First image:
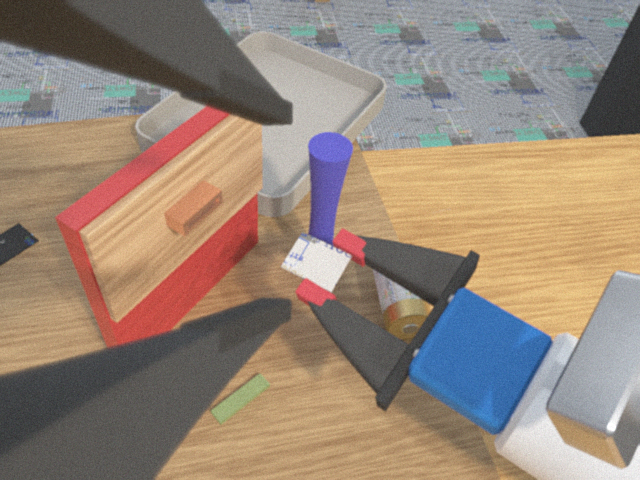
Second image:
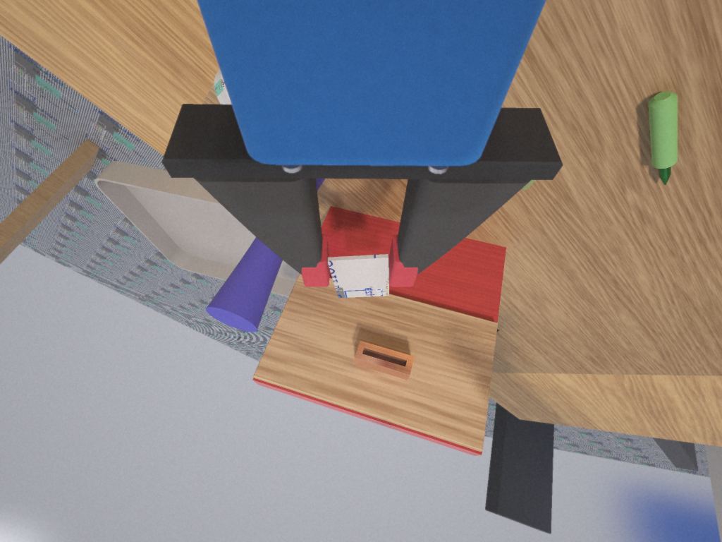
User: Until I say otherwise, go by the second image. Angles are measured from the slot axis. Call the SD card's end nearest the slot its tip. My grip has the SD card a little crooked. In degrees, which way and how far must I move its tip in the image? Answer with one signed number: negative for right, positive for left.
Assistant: 4°
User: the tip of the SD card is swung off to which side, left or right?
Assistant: right
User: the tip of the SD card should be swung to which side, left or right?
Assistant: left
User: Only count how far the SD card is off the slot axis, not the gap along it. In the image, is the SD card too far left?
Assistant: Yes
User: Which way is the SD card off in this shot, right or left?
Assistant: It's off to the left.
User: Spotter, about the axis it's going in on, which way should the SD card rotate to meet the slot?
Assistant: Clockwise
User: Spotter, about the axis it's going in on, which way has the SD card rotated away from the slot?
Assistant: Counterclockwise
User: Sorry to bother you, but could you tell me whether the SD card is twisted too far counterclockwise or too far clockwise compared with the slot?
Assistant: Counterclockwise
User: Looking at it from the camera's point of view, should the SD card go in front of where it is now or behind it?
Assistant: front
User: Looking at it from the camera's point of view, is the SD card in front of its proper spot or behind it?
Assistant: behind
